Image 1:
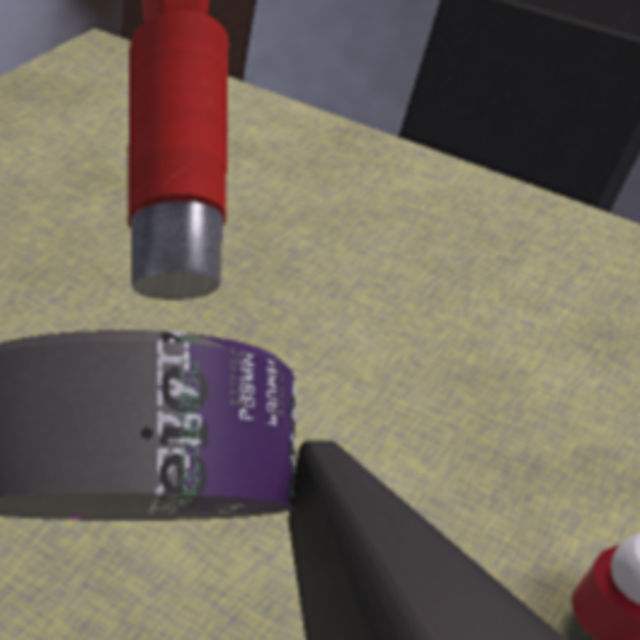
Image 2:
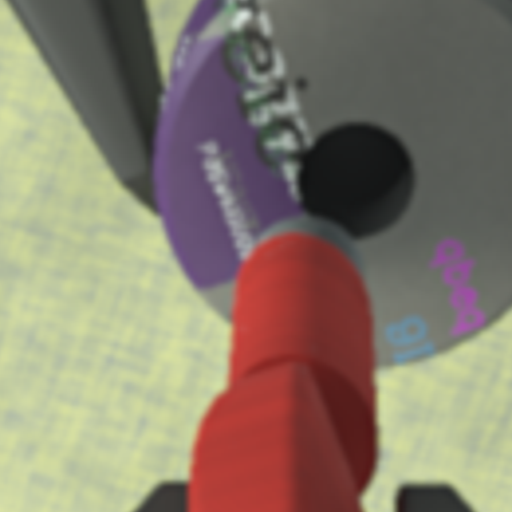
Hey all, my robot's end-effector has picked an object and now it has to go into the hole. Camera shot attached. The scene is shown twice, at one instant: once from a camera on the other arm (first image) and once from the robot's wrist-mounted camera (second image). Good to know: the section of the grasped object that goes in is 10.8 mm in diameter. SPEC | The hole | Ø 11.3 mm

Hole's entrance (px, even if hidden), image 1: (127, 371)
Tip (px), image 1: (176, 286)
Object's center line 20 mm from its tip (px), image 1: (177, 118)
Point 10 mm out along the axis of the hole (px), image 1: (128, 285)
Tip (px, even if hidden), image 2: (304, 271)
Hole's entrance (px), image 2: (355, 182)
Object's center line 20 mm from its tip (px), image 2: (303, 385)
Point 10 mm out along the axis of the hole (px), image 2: (356, 228)
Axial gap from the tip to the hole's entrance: 10.5 mm
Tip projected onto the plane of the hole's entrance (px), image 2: (305, 222)
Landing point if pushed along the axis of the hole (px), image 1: (175, 375)
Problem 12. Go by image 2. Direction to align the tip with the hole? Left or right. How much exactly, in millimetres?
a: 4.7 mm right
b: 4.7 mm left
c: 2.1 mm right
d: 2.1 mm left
a
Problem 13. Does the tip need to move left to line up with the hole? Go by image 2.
No
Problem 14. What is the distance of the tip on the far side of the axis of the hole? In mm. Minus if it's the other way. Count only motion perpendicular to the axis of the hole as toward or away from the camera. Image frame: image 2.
+3.7
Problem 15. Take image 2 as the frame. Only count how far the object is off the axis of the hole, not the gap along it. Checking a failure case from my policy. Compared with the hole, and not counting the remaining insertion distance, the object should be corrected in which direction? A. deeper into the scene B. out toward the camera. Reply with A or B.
B
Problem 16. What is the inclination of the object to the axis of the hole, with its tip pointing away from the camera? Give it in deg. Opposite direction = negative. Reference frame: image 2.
-1
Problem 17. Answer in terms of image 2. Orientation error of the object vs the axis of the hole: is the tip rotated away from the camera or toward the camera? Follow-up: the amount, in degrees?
1° toward
